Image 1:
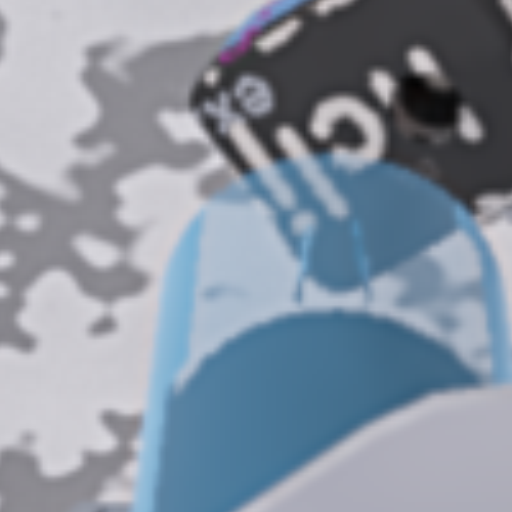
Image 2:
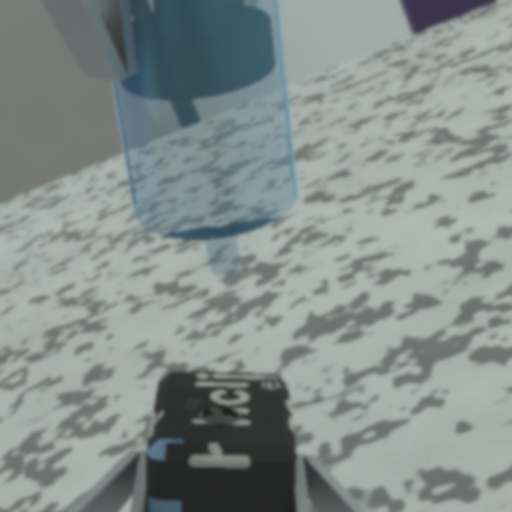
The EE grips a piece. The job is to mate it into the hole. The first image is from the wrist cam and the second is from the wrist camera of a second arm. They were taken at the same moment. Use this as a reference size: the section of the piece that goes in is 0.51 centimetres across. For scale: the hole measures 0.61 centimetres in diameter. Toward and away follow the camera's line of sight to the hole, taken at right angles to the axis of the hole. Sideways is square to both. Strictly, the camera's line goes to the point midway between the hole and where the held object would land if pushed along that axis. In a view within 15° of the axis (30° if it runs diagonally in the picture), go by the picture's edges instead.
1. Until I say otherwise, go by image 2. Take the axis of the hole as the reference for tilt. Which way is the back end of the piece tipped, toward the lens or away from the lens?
Toward the lens
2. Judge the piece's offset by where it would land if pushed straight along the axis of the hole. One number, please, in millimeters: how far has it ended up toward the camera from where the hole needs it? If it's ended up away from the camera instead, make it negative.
-1.8 mm
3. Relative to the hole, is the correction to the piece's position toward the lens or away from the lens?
Toward the lens
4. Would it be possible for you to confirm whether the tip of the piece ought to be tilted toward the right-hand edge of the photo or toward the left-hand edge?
It ought to be tilted toward the left-hand edge.
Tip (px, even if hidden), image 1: (332, 240)
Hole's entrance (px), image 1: (426, 107)
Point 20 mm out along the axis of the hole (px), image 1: (360, 220)
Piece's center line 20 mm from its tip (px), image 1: (332, 378)
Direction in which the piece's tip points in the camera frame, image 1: [0.03, -0.24, 0.97]
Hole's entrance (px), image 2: (220, 415)
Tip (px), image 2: (225, 269)
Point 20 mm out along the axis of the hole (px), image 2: (223, 285)
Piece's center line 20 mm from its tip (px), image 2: (208, 144)
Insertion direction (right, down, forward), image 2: [-0.02, 0.98, 0.18]
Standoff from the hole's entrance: 21.9 mm
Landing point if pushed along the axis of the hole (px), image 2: (222, 410)
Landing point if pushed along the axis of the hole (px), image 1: (406, 115)
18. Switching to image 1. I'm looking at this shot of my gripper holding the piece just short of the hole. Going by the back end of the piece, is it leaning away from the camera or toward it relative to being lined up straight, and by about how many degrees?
Toward the camera, 8°
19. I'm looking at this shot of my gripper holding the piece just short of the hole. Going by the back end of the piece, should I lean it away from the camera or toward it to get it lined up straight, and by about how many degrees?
Away from the camera, 8°
